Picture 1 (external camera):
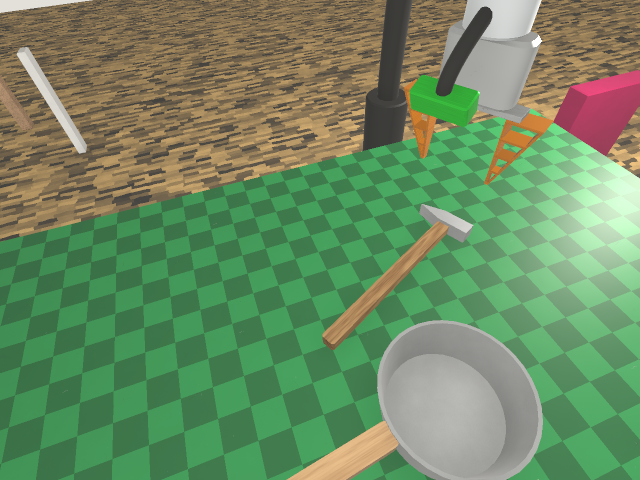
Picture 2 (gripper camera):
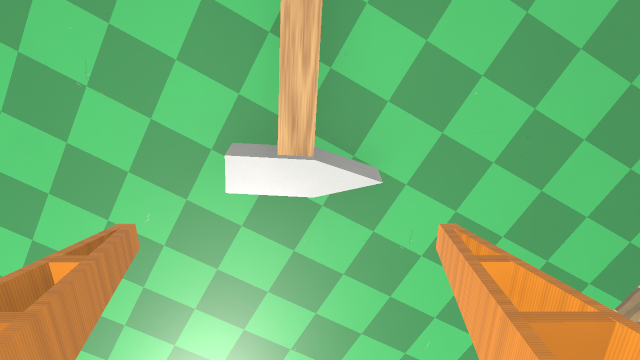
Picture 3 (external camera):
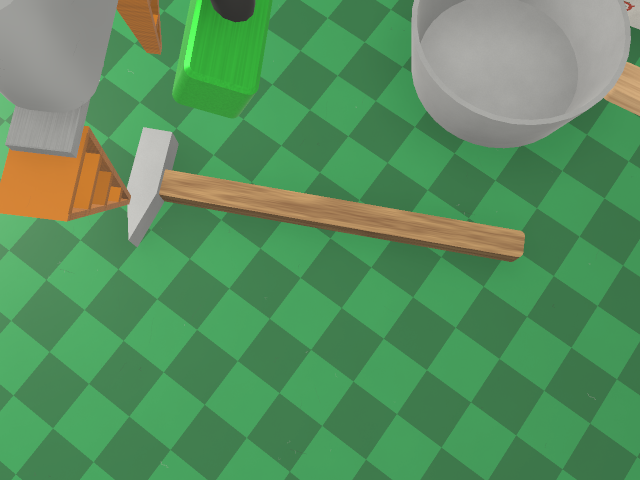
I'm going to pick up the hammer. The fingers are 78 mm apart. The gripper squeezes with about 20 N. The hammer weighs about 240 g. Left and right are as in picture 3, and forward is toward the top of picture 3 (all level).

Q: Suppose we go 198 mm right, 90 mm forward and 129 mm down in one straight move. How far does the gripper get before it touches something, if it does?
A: About 178 mm
